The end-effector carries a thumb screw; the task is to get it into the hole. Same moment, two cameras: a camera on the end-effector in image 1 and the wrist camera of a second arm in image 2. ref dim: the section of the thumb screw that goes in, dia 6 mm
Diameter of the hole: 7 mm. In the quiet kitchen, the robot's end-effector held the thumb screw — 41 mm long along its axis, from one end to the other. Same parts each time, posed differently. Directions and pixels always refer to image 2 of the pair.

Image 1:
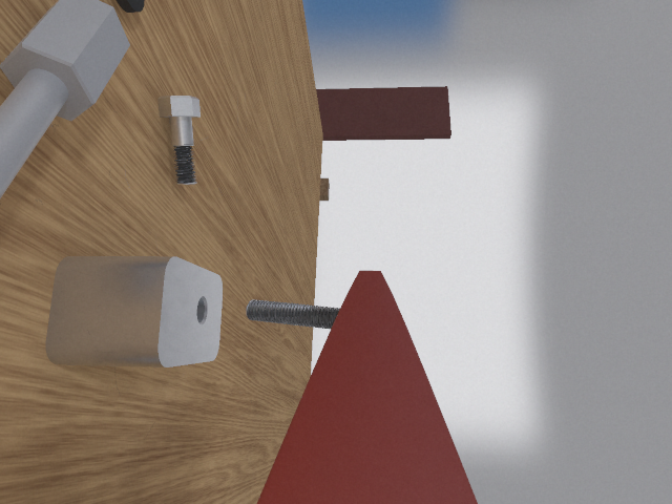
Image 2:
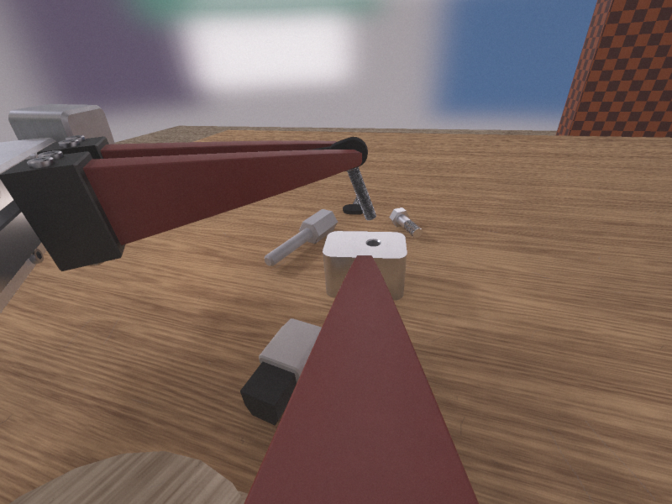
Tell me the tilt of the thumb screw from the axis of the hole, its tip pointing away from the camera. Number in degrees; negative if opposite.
5
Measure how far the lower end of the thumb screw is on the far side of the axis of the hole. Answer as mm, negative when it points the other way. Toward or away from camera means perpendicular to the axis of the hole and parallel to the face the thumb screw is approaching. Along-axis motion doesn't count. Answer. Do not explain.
0.4
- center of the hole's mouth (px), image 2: (373, 242)
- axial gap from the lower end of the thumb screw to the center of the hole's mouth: 14.8 mm

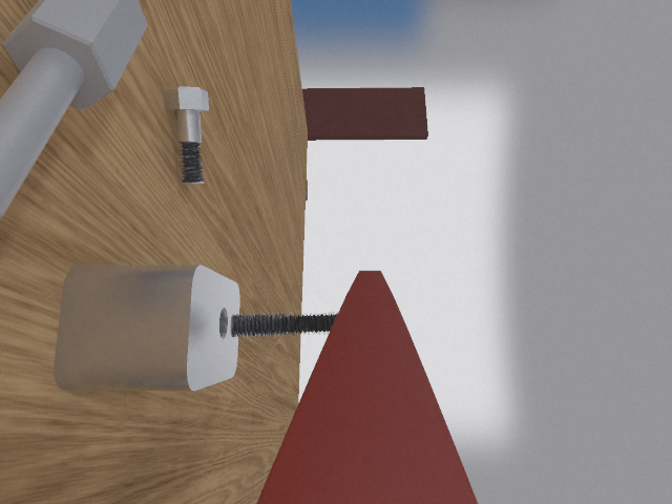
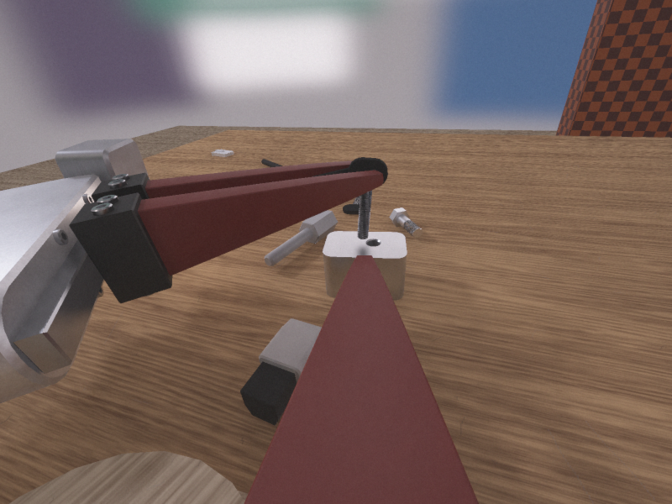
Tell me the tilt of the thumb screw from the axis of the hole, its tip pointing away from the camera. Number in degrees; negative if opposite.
-1
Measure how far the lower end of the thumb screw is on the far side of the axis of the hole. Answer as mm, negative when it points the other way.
-0.5
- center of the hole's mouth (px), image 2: (373, 242)
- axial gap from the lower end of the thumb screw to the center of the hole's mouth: 3.7 mm

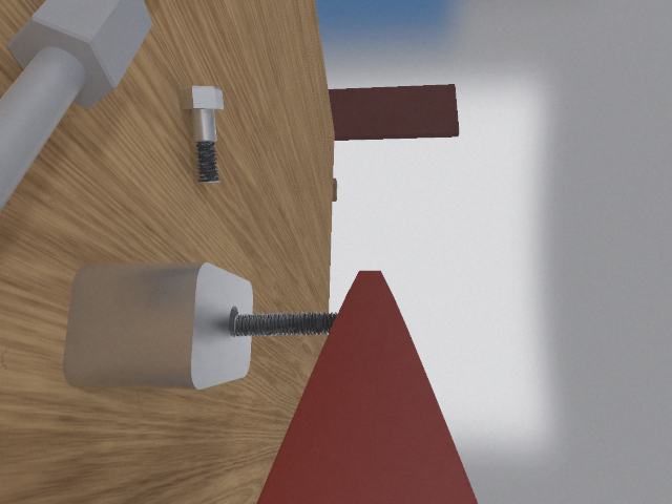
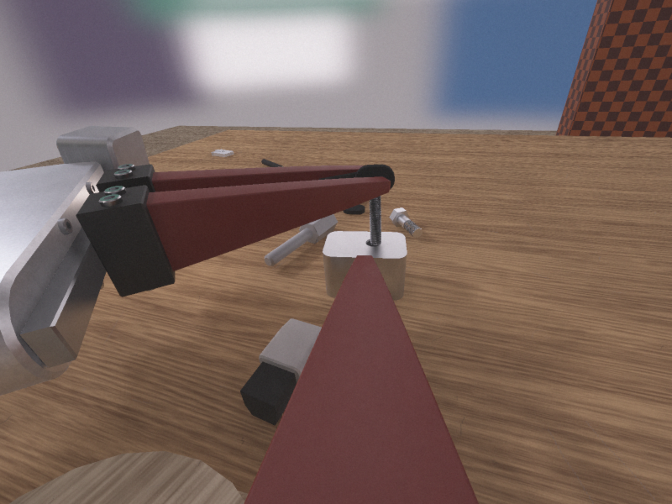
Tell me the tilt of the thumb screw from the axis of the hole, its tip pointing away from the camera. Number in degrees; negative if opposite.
-2
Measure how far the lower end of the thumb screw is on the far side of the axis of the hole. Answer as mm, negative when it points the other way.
-0.9
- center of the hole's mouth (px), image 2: (373, 242)
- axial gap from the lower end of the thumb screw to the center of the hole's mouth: 0.4 mm

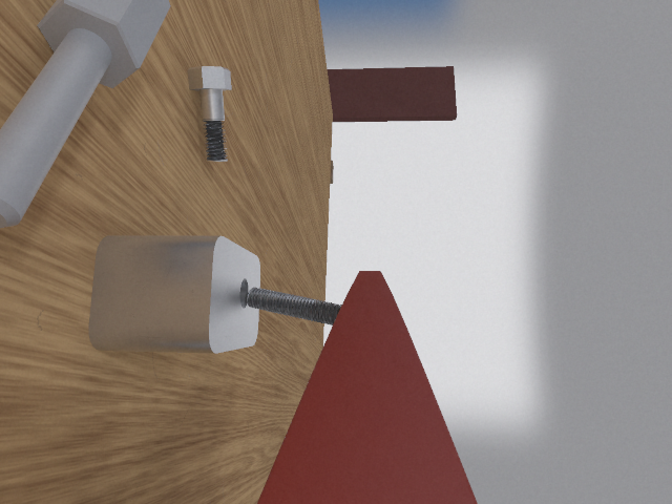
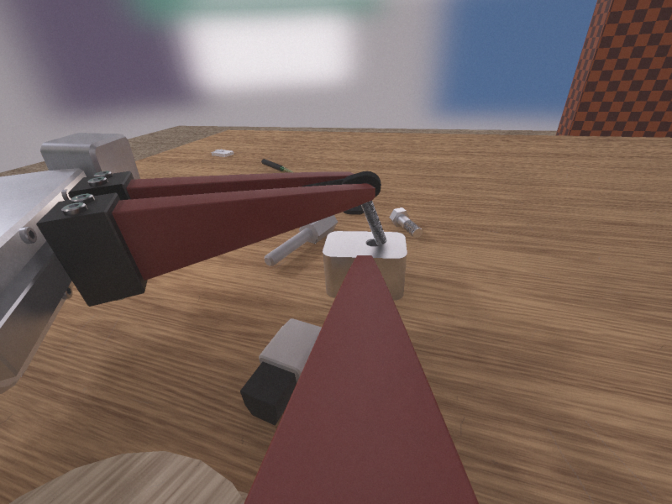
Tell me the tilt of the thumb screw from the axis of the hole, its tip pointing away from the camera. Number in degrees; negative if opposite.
11
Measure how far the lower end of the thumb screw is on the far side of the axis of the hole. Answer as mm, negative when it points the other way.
-0.8
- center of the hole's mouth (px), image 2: (373, 242)
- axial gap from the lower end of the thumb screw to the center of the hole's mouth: 1.1 mm

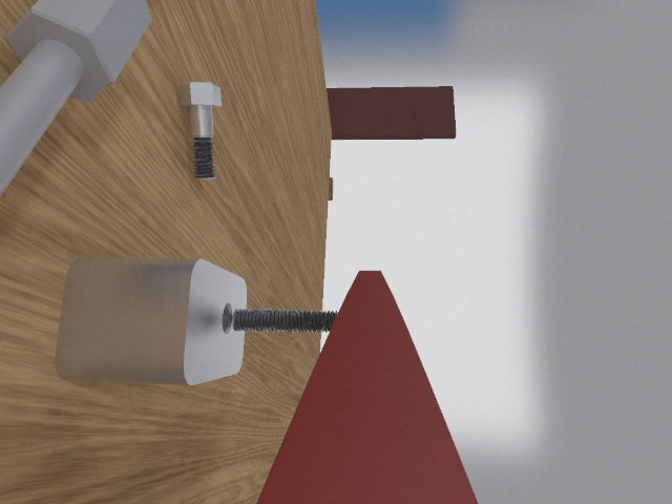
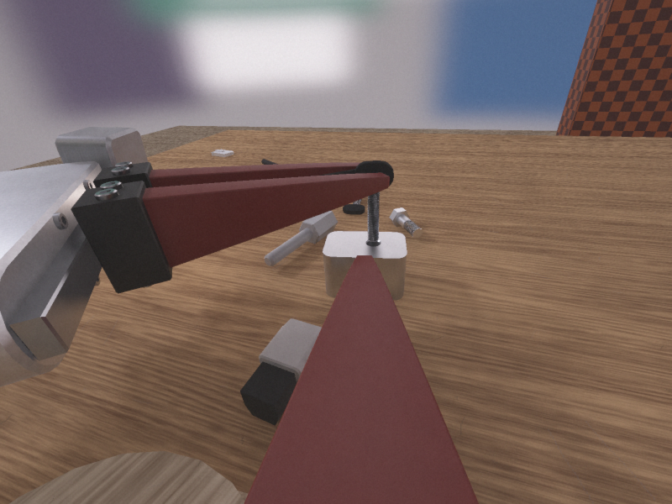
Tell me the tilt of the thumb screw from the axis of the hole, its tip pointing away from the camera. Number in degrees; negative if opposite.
0
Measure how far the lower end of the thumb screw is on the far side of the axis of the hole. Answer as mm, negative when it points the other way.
-0.2
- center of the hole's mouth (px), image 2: (373, 242)
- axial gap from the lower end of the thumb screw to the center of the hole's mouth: 2.2 mm

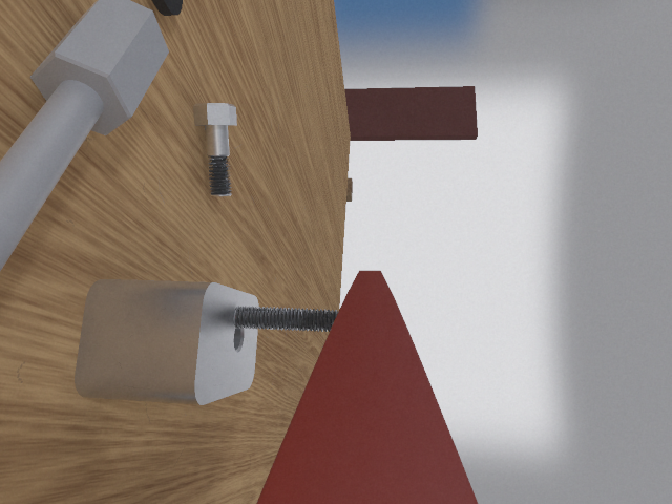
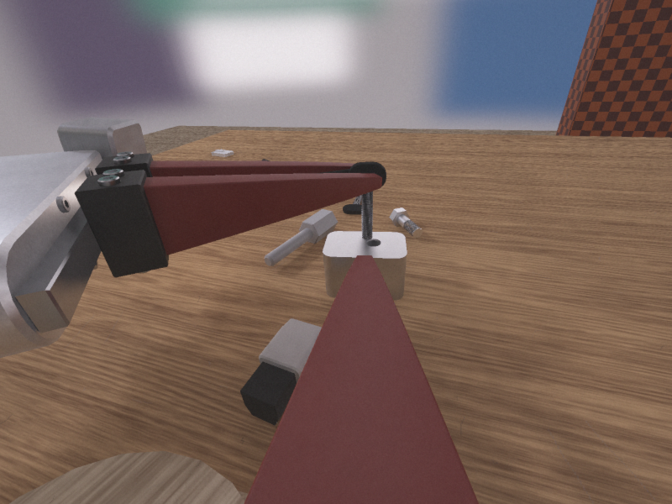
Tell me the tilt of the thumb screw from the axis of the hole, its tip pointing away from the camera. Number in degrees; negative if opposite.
0
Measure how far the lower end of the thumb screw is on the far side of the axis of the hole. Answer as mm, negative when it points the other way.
5.3
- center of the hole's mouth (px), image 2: (373, 242)
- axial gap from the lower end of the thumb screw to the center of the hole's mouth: 0.2 mm
